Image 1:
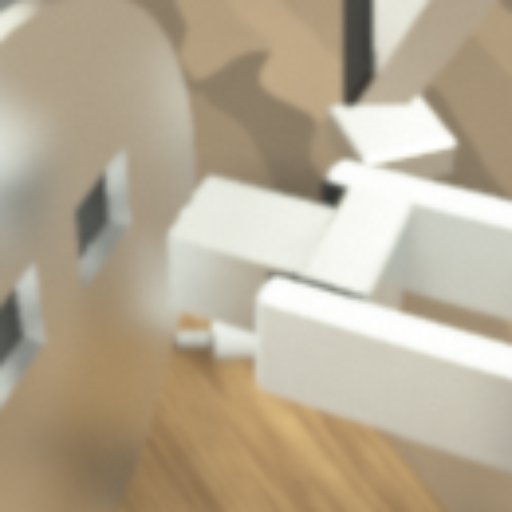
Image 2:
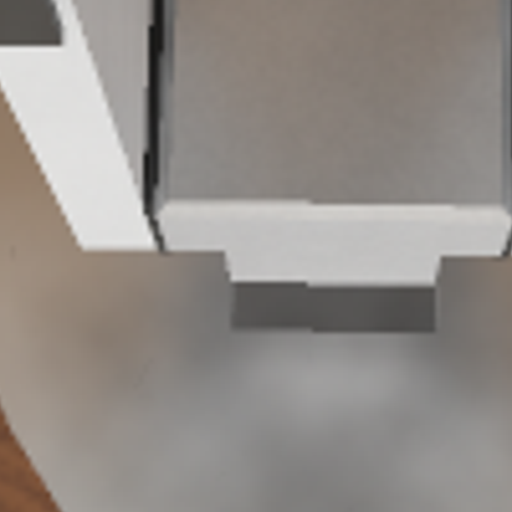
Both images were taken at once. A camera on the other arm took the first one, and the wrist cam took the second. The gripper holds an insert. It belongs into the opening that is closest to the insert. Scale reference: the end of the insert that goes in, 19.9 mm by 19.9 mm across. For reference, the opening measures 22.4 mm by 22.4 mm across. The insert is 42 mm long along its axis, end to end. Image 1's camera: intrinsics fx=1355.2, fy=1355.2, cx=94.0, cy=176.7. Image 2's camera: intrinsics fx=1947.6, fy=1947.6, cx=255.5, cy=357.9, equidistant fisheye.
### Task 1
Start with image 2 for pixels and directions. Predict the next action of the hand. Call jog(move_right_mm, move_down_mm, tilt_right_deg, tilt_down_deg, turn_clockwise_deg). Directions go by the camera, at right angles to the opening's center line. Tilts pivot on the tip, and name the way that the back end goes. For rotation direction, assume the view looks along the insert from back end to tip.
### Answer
jog(0.4, -0.1, 0, 0, 0)
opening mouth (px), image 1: (103, 218)
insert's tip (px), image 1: (188, 241)
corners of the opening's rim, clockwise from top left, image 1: (124, 146), (130, 226), (83, 291), (74, 210)
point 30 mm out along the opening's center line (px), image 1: (236, 256)
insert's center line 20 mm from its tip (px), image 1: (280, 268)
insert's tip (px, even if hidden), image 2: (334, 186)
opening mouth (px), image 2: (336, 231)
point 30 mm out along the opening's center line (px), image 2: (338, 155)
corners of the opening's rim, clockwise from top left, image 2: (236, 131), (438, 135), (437, 333), (231, 330)
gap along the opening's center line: 19.2 mm
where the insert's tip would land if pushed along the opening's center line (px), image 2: (332, 232)
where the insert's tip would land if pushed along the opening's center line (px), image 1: (104, 217)
